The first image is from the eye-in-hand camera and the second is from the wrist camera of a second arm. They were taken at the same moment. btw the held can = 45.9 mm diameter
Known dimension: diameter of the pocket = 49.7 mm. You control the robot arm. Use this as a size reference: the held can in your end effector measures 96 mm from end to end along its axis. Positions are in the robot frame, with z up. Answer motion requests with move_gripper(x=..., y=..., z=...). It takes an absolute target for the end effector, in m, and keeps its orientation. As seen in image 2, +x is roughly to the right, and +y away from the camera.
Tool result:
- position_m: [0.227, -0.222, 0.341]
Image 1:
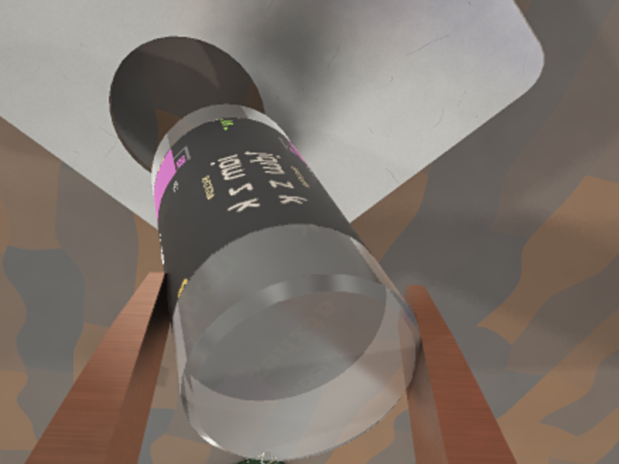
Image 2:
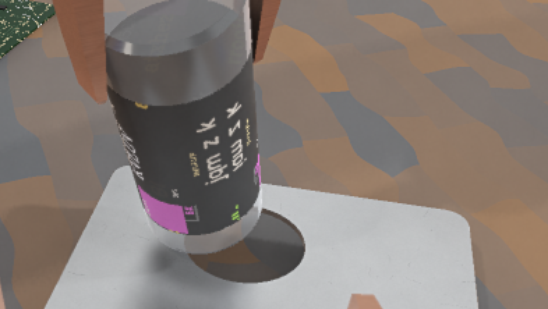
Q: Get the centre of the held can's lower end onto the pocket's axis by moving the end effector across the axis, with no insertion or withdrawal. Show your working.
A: Now at [0.227, -0.222, 0.341]
Move by [0.017, -0.004, 0.000]
x: 0.227 + 0.017 = 0.244
y: -0.222 - 0.004 = -0.226
z: 0.341 + 0.000 = 0.341
=> move_gripper(x=0.244, y=-0.226, z=0.341)
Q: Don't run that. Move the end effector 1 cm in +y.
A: move_gripper(x=0.227, y=-0.212, z=0.341)
